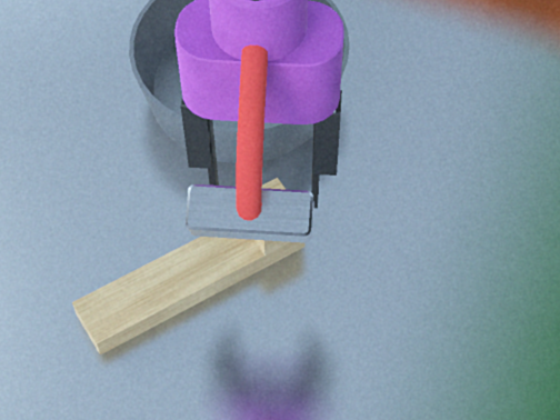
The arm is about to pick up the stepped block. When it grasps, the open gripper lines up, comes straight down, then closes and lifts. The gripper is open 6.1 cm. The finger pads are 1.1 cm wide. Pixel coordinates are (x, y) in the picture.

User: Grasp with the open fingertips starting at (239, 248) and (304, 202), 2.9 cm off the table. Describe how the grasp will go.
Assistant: It's held firmly, and lifts cleanly.
